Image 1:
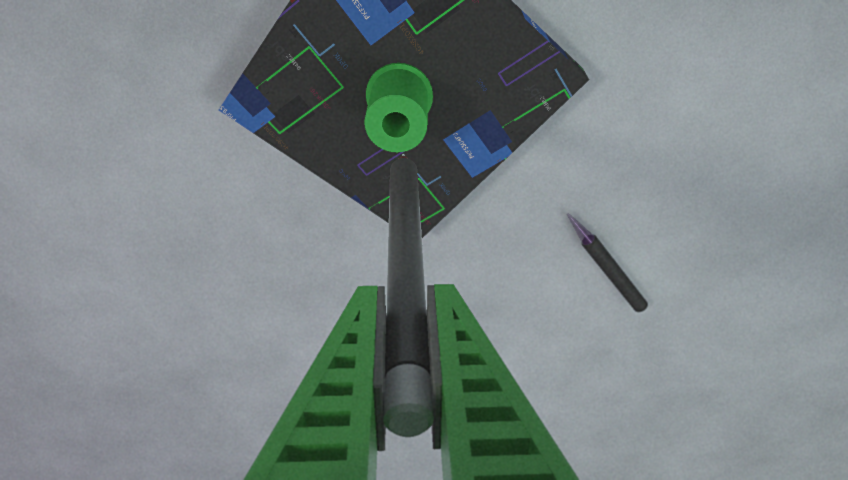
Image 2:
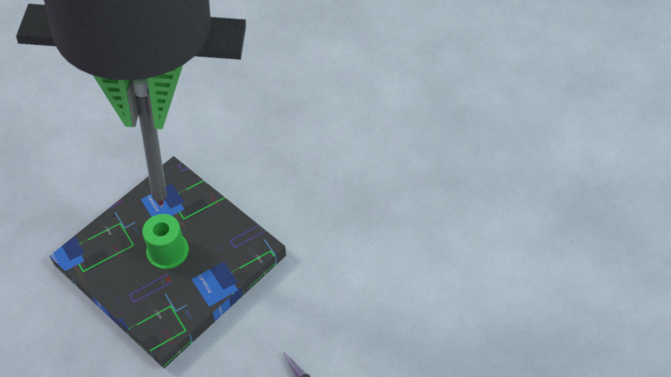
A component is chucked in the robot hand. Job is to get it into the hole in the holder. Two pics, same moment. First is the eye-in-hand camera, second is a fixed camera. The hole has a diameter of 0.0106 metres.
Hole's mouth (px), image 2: [161, 229]
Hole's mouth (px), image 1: [395, 124]
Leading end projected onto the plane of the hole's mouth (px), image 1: [406, 122]
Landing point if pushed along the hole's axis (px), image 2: [167, 228]
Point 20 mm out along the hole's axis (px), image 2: [155, 212]
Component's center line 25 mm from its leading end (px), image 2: [157, 181]
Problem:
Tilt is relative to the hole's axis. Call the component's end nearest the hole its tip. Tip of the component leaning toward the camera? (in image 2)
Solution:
Yes
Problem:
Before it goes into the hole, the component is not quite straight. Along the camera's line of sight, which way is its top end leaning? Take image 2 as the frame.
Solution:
Away from the camera
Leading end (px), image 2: [161, 206]
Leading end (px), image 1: [403, 155]
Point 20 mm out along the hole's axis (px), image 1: [392, 150]
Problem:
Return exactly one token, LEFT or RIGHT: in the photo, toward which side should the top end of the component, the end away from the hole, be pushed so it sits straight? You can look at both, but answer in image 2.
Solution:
LEFT
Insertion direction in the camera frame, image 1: [0.02, -0.61, 0.79]
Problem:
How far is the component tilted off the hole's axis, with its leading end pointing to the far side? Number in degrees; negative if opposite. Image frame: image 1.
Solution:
+5
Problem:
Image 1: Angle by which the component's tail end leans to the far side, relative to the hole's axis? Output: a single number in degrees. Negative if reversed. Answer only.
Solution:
-5
